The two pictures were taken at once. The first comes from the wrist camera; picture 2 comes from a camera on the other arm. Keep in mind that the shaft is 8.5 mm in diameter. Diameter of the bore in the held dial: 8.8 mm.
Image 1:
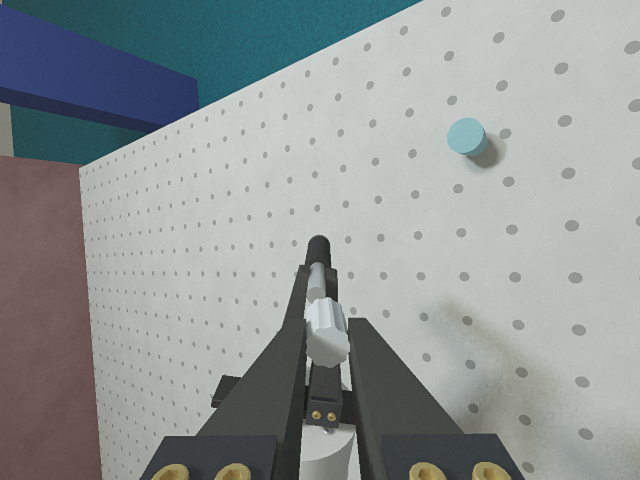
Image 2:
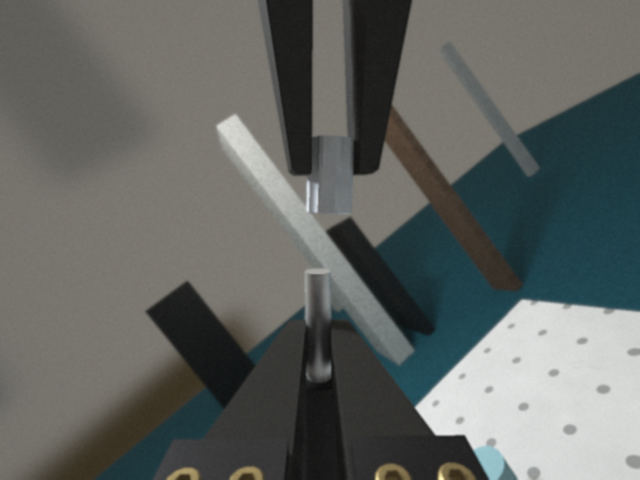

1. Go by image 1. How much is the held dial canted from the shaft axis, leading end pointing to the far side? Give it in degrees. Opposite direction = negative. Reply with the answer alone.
0
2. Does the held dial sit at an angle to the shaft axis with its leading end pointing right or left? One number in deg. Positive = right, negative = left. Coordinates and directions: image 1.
-2
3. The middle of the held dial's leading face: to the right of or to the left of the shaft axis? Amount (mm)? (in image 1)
Right, 3.9 mm
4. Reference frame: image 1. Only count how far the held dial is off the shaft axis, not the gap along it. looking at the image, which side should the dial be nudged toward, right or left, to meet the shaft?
left
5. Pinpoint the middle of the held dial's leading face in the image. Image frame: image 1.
(325, 314)
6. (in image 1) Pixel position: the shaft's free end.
(316, 295)
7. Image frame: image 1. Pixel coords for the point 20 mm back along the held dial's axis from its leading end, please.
(327, 342)
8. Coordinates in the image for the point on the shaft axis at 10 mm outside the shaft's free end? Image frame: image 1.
(315, 305)
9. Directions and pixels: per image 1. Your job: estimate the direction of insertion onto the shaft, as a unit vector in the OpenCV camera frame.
[0.01, -0.23, 0.97]
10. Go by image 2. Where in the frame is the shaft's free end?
(317, 271)
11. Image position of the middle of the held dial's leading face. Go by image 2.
(328, 212)
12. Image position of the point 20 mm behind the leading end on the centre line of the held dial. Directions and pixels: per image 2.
(330, 149)
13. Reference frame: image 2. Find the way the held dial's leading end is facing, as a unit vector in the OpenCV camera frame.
[-0.03, 0.99, 0.14]
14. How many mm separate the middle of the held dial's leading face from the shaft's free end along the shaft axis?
19.2 mm
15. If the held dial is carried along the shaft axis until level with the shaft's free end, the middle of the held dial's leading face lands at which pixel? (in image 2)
(329, 270)
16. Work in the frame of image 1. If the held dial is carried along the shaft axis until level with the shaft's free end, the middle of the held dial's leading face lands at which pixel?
(324, 295)
